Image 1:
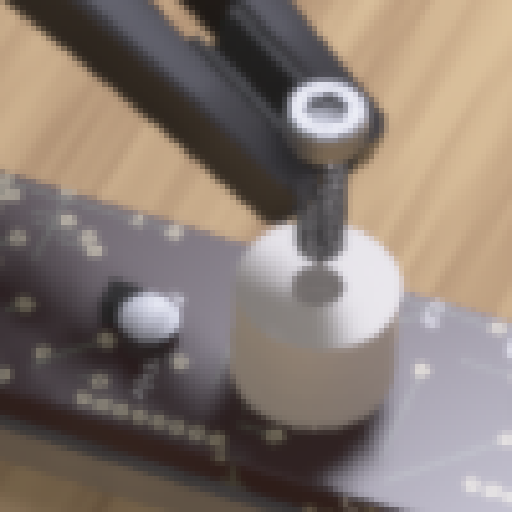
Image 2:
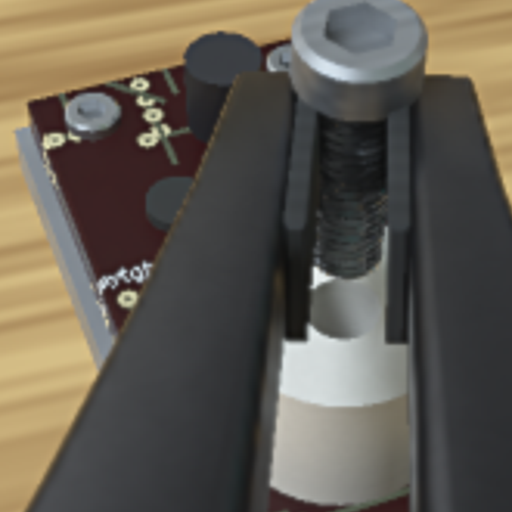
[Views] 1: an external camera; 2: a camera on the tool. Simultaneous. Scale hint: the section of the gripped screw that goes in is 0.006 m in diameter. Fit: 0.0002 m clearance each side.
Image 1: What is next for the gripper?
It's lined up and straight, so slide it straight in.
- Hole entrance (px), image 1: (317, 285)
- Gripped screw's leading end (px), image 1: (320, 245)
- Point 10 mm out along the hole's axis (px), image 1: (321, 228)
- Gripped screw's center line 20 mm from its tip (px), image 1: (325, 129)
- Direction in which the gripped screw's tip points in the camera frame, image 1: [0.04, 0.66, 0.75]
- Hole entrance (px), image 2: (342, 308)
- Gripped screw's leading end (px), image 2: (345, 253)
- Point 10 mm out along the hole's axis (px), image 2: (346, 228)
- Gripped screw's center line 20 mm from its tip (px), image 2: (357, 66)
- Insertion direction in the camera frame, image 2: [-0.06, 0.64, 0.77]
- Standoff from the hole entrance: 7 mm
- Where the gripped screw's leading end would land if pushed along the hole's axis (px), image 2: (342, 309)
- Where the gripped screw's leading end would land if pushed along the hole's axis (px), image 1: (317, 285)

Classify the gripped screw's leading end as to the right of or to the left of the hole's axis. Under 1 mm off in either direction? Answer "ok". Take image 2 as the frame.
ok
